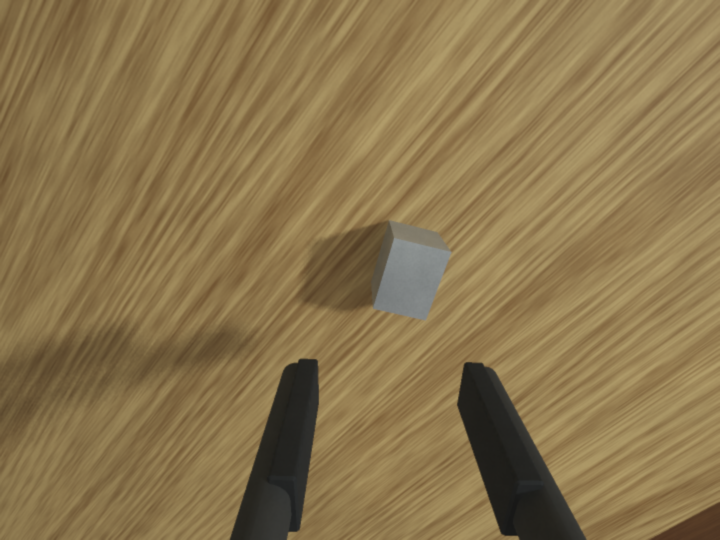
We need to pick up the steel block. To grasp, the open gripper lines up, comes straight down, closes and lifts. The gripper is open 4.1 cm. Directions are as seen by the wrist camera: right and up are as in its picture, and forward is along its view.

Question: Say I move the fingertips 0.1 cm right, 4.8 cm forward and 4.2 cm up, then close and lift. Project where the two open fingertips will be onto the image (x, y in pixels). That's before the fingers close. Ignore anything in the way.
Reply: (334, 246) and (430, 249)

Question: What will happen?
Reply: A finger hits the steel block on the way in.

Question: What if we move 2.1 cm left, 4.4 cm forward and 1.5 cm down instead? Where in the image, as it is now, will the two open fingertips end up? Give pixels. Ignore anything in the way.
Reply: (280, 383) and (378, 385)

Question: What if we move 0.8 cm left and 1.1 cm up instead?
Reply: (289, 344) and (431, 347)
